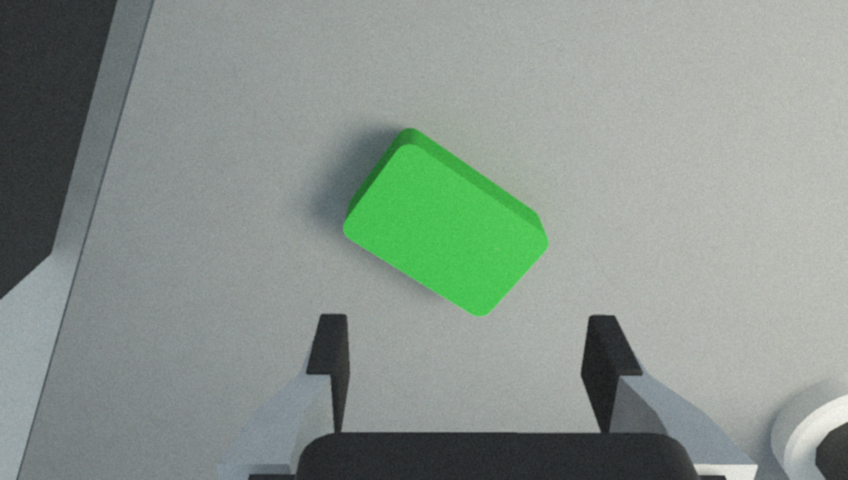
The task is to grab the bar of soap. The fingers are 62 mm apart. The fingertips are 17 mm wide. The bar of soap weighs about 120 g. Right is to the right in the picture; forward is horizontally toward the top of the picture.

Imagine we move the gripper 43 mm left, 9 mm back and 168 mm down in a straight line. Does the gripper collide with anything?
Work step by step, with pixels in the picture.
Path of the gripper's tip: (466, 345) to (359, 161)
Height above the table: 179 mm to 11 mm
After 157 mm, a finger hits the bar of soap at (441, 190).
Answer: Yes
